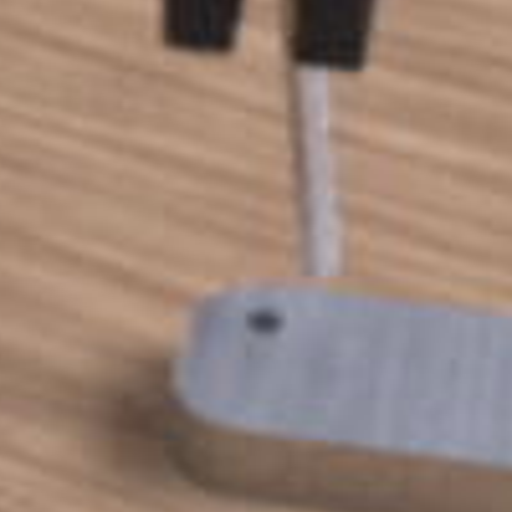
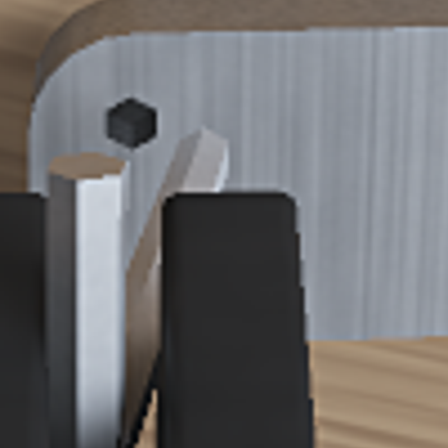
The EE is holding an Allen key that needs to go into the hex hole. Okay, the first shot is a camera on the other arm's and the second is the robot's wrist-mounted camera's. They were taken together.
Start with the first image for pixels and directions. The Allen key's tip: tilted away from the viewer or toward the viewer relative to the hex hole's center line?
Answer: toward

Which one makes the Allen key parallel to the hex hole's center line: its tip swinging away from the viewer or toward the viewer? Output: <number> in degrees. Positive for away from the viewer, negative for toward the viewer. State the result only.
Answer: +5.9
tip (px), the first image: (320, 272)
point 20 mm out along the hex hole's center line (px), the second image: (134, 247)

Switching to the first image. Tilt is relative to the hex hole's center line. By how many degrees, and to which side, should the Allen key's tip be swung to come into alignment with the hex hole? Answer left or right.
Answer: 9.0 degrees, left
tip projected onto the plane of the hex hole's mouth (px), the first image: (315, 325)
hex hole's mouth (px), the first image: (264, 321)
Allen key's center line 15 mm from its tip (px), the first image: (309, 140)
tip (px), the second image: (204, 152)
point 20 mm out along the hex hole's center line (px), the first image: (279, 157)
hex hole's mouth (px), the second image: (131, 123)
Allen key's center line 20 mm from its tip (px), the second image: (165, 259)
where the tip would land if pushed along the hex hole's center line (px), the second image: (200, 115)

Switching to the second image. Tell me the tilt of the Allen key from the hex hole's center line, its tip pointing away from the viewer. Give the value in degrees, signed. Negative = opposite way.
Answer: +5.7

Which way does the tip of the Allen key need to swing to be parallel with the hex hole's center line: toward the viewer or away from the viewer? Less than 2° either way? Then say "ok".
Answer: toward

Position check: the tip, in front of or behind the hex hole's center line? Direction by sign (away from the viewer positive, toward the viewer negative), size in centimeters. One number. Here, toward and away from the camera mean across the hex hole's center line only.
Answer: -0.03
